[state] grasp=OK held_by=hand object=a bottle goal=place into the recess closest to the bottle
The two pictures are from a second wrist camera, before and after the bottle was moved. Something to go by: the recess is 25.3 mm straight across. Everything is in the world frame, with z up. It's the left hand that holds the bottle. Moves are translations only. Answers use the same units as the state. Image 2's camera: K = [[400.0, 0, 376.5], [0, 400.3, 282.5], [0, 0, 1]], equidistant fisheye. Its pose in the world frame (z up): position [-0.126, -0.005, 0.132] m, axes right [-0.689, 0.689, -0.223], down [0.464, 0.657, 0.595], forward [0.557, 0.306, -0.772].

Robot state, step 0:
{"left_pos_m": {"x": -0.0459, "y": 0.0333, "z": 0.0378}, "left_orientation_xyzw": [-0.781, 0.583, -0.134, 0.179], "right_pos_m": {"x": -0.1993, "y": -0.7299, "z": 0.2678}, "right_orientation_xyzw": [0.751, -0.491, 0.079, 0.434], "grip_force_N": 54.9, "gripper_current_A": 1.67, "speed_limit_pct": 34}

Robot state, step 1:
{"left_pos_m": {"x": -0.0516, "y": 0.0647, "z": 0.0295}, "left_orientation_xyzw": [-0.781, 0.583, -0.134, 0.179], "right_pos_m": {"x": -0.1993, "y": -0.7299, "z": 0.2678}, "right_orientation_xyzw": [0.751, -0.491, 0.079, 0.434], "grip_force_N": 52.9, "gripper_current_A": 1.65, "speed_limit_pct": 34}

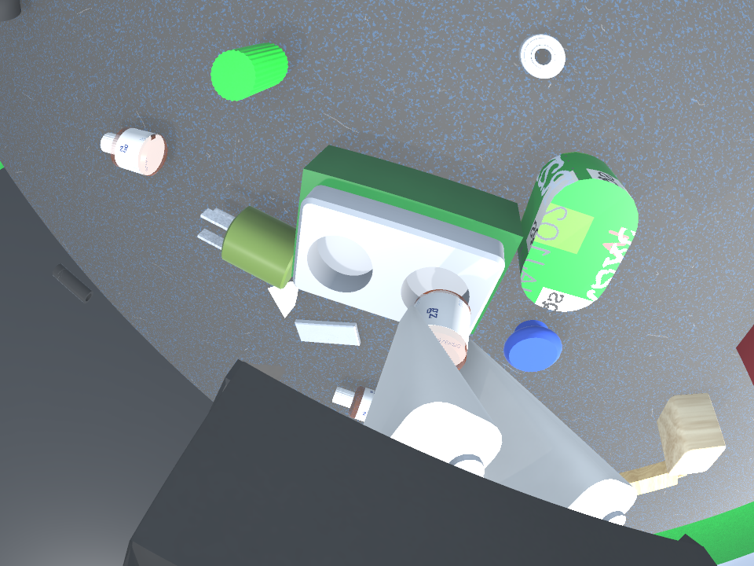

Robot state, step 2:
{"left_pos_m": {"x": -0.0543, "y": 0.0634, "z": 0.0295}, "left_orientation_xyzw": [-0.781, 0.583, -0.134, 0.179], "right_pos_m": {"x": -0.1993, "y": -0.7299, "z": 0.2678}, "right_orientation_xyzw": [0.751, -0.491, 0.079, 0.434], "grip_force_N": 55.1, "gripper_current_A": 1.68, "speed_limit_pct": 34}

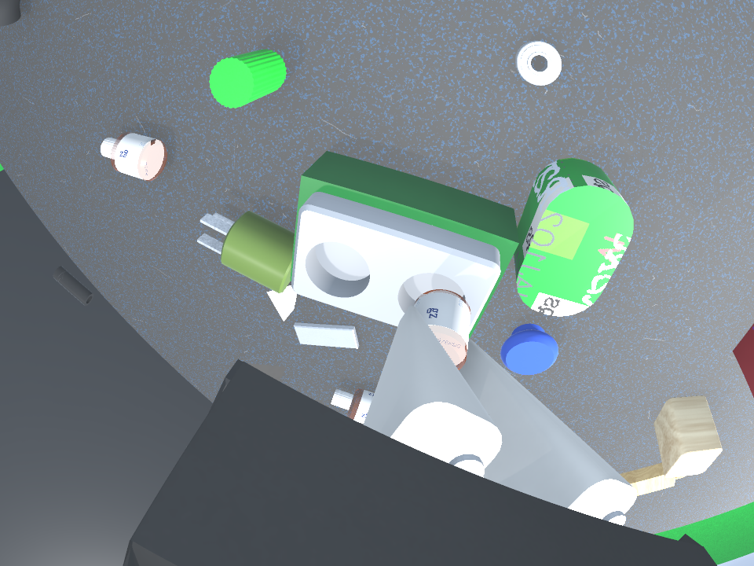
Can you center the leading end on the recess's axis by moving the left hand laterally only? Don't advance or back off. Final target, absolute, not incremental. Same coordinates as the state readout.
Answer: {"x": -0.0530, "y": 0.0585, "z": 0.0295}
